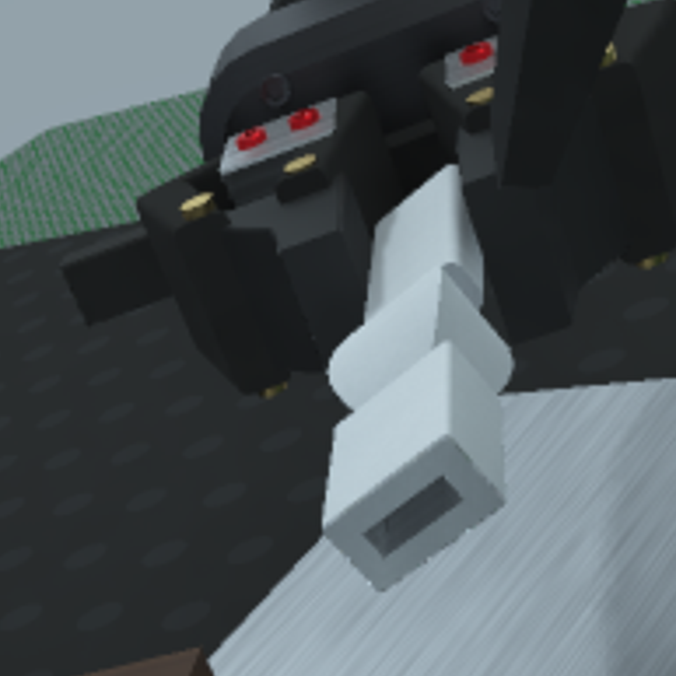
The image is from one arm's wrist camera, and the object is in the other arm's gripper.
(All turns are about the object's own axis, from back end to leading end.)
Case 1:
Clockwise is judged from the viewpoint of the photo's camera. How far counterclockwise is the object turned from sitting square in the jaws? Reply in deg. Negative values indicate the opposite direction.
21
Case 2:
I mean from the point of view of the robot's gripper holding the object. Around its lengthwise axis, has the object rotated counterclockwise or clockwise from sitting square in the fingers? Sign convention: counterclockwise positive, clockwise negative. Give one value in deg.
-21
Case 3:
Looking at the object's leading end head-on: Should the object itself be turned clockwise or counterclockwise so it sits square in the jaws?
Clockwise
